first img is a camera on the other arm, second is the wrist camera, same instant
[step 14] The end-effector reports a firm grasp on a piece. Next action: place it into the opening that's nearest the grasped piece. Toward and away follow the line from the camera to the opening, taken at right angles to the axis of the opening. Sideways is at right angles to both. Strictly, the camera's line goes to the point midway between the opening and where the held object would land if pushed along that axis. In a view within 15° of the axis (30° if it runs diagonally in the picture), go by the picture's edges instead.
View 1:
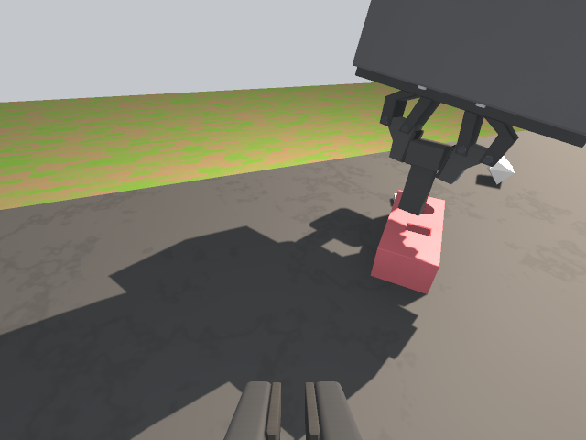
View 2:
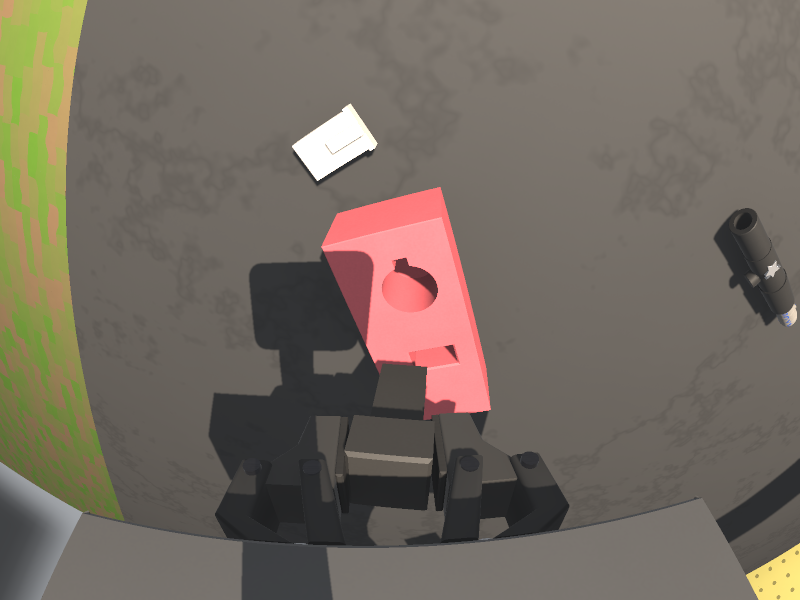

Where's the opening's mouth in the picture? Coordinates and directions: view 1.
(418, 229)

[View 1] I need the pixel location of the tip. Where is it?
(409, 210)

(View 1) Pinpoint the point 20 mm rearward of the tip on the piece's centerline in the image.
(418, 185)

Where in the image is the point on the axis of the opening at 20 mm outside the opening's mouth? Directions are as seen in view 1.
(426, 206)

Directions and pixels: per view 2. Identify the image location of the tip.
(404, 374)

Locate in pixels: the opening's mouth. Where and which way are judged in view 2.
(433, 358)

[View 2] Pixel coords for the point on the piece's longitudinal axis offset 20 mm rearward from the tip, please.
(398, 411)

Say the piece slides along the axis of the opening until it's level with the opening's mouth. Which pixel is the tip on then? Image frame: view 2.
(406, 354)

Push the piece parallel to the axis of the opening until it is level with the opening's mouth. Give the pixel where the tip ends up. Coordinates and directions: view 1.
(406, 222)

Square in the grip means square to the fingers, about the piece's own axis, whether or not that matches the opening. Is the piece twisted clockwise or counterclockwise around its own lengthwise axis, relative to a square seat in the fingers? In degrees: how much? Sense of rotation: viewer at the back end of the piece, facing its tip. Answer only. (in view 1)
1° clockwise

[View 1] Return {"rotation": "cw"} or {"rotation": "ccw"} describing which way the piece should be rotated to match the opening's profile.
{"rotation": "ccw"}

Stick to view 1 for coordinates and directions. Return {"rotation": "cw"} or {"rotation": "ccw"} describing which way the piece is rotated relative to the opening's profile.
{"rotation": "cw"}

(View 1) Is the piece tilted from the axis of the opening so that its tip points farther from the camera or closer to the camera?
closer

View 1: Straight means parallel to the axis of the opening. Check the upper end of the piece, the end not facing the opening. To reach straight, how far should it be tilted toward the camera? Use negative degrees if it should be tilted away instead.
10°

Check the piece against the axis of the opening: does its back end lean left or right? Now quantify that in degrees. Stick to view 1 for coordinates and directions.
1° right

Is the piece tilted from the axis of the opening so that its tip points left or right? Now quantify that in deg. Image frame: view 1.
1° left

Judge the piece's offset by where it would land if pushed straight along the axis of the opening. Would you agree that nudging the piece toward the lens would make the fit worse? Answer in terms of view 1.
No

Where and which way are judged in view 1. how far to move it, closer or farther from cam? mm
closer, 4 mm

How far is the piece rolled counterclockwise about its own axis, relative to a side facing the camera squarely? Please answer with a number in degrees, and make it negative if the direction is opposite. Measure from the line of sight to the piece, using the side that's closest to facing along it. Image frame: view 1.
-16

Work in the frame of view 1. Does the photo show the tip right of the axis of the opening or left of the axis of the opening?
left

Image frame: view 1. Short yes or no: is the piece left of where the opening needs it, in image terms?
Yes
